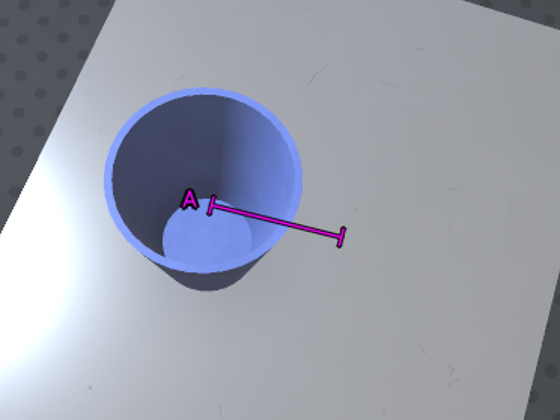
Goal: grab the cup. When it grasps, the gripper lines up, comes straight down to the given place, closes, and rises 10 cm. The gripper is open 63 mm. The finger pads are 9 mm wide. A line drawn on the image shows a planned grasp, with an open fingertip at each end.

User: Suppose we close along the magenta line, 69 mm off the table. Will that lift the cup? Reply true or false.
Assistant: true
